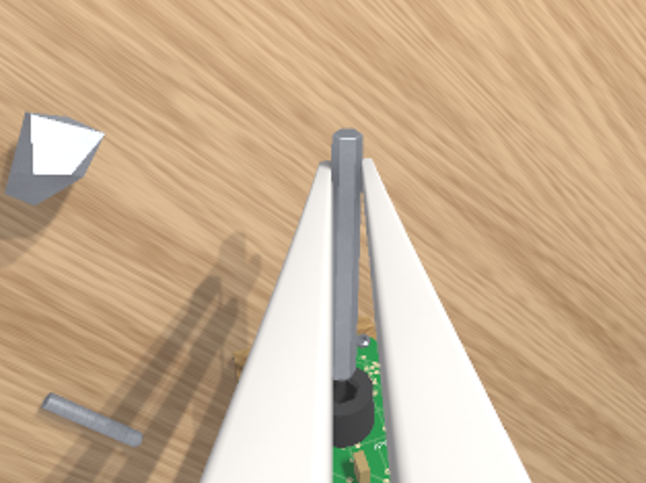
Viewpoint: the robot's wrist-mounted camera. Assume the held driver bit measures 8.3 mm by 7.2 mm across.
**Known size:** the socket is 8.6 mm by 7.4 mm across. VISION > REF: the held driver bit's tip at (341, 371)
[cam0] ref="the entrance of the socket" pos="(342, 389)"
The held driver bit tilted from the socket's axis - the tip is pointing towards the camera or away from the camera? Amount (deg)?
1° towards
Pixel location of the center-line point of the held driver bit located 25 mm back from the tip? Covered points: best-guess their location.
(343, 295)
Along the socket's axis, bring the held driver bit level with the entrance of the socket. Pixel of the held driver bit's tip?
(342, 387)
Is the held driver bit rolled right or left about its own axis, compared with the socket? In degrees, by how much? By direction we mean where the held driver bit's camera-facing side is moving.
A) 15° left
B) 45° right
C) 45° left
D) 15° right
A
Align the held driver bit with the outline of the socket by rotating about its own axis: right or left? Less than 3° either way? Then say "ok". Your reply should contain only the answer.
right
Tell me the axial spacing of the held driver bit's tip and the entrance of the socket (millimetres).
5.5
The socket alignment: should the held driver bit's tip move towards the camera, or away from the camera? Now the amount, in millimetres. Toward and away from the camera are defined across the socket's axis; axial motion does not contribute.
0.7 mm towards
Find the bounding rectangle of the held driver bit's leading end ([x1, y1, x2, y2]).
[330, 363, 353, 379]
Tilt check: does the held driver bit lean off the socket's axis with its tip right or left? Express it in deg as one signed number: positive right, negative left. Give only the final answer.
-4
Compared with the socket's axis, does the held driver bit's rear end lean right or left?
right
